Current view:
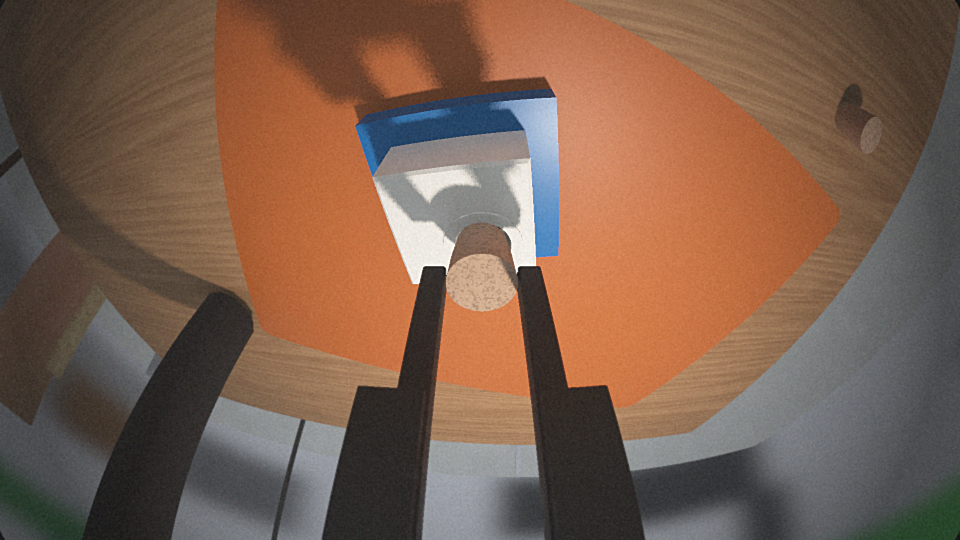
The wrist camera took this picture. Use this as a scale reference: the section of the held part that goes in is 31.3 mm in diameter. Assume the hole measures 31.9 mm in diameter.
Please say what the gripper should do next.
Swing the held part's back end 2 deg left and 9 deg farther from the camera, pivoting on its leading end. Shift the held part 0.8 mm right and 4.5 mm farther from the camera. Then slide it straight in.

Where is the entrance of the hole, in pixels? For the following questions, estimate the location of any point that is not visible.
(483, 245)

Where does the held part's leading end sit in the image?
(481, 244)

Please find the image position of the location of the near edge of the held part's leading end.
(482, 222)

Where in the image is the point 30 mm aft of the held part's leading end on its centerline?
(481, 277)

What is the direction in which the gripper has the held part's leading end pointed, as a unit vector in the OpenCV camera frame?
[0.00, -0.58, 0.81]

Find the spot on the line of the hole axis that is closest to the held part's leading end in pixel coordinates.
(482, 250)

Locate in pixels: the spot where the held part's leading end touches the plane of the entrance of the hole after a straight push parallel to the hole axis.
(482, 239)
